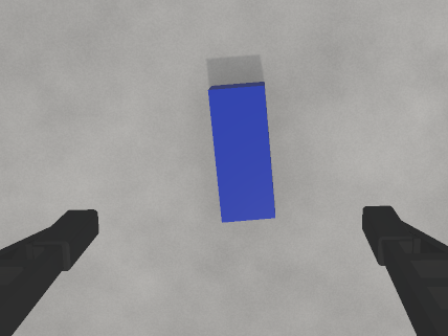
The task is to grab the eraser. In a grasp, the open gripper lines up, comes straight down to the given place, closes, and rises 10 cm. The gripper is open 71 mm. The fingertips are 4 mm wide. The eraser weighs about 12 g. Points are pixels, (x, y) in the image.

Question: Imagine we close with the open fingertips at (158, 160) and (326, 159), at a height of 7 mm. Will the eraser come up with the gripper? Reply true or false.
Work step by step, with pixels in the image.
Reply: Way in: clear.
The fingers overlap it by 5 mm from their tips.
Width at the pads: 22 mm
Once gripped, the pads press on it head-on.
Weight: about 12 g
Center of mass: (243, 151), 3 mm horizontally from the middle of where it's gripped
The pads can hold that.
Answer: true
